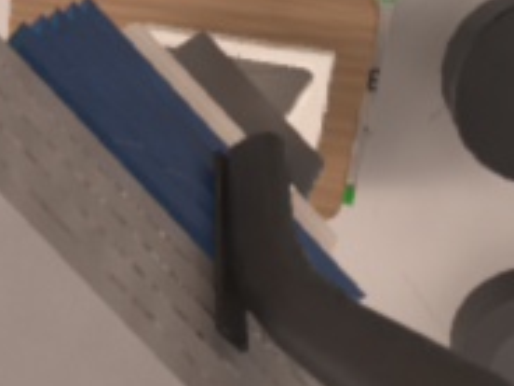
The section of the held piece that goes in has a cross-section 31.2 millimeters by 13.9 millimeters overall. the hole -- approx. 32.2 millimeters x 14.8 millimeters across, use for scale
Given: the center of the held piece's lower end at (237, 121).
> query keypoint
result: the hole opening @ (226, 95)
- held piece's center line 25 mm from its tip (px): (200, 163)
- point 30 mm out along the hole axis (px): (202, 120)
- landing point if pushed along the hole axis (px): (254, 100)
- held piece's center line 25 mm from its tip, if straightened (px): (216, 149)

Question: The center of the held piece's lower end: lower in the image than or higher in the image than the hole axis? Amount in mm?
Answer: 0.8 mm lower

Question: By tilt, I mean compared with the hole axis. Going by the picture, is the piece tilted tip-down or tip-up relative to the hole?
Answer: tip-up

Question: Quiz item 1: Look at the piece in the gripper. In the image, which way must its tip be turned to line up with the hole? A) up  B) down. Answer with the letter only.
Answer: B

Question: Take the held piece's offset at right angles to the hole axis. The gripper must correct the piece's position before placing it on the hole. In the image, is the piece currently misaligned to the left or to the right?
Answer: To the right

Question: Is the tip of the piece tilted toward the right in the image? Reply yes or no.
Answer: yes

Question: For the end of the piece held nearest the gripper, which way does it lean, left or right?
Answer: left

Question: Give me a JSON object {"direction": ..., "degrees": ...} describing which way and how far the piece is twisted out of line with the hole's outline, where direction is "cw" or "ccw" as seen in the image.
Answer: {"direction": "cw", "degrees": 38}

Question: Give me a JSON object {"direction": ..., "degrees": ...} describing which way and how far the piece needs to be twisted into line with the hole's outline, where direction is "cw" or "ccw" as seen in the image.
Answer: {"direction": "ccw", "degrees": 38}
